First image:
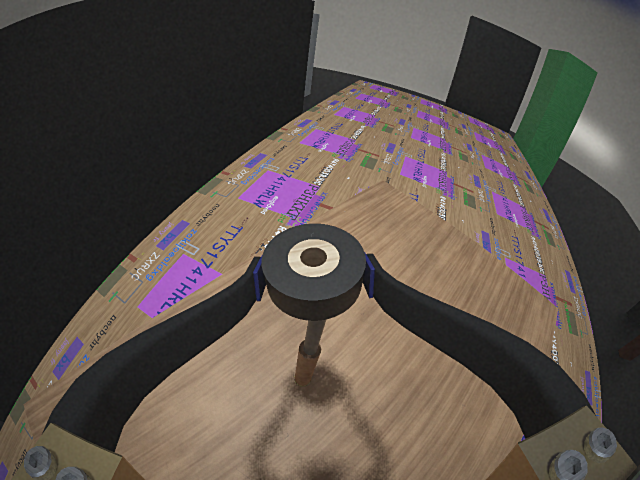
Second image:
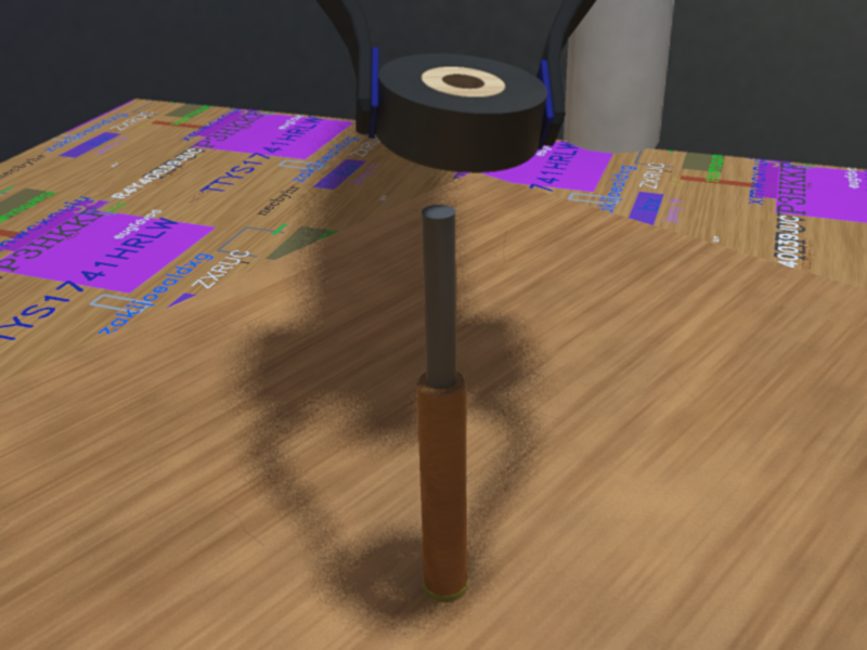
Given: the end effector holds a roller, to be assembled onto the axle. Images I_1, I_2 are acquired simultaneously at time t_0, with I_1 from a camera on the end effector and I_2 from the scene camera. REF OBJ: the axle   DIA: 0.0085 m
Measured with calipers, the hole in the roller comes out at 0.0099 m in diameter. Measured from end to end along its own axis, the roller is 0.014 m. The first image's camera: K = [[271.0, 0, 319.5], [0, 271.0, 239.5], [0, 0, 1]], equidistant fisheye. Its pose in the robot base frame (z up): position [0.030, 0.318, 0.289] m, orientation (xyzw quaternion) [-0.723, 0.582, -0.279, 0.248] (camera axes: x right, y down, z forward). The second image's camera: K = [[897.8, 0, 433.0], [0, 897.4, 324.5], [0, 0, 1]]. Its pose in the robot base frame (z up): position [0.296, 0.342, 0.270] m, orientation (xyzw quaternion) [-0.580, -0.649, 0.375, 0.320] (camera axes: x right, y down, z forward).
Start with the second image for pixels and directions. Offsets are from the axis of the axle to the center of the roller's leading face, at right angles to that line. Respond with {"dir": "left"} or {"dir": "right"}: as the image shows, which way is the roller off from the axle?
{"dir": "right"}
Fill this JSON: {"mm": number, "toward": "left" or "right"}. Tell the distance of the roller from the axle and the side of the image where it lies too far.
{"mm": 4.5, "toward": "right"}
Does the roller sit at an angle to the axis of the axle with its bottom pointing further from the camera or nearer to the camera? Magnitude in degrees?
3 deg further
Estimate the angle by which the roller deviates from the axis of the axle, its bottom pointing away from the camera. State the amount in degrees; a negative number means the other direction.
3
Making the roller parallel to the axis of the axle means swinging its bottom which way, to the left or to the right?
right
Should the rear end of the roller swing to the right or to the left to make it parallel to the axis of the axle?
left
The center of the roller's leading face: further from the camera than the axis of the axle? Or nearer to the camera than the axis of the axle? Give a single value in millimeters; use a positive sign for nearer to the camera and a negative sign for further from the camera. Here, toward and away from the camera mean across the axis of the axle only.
2.6
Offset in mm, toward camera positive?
2.6 mm
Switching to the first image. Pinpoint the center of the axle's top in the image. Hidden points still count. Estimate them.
(319, 310)
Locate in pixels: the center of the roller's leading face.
(314, 280)
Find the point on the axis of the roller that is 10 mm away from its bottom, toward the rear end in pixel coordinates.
(313, 264)
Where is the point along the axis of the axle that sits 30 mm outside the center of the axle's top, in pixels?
(328, 271)
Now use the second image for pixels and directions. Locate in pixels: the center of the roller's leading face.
(456, 139)
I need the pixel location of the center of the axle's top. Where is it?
(438, 211)
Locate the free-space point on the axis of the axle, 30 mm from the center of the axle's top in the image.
(436, 92)
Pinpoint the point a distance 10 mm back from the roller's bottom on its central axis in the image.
(461, 98)
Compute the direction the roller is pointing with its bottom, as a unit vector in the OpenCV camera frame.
[-0.10, 0.82, 0.56]
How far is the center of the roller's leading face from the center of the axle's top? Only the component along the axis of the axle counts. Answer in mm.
19.4 mm
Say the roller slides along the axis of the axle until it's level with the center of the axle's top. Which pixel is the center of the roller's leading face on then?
(456, 215)
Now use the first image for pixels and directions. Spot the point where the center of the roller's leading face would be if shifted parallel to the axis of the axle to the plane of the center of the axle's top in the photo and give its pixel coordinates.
(310, 304)
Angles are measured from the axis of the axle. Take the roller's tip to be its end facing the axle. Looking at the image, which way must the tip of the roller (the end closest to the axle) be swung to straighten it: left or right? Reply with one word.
left
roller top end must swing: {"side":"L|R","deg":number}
{"side":"R","deg":7}
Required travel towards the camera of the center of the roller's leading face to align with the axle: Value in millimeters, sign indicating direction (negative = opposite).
2.1
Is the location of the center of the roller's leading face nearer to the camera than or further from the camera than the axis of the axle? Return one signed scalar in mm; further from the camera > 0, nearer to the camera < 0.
2.1
